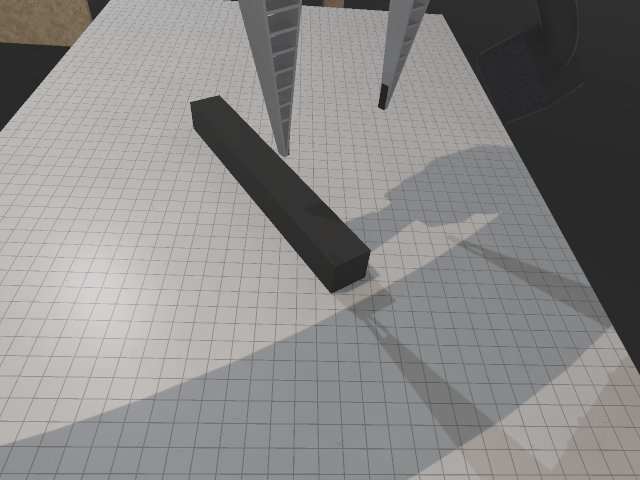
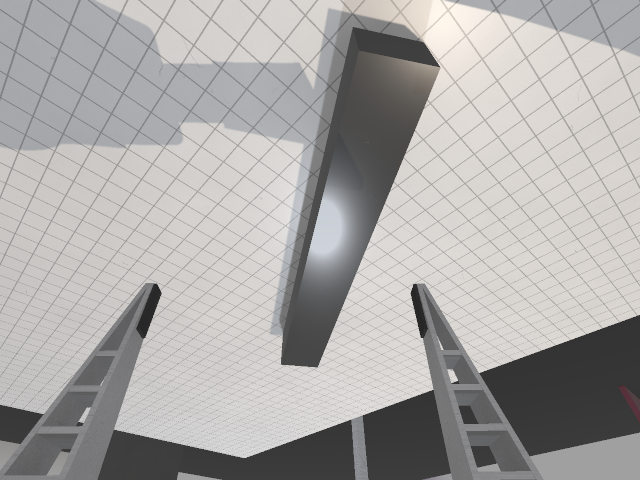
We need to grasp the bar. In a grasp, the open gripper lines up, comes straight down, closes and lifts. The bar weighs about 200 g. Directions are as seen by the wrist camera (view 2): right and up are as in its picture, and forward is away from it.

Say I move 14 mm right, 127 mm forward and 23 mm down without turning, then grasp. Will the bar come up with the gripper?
Yes

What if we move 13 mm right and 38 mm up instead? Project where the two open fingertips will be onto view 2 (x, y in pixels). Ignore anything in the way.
(193, 185) and (445, 187)

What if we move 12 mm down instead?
(159, 318) and (411, 318)
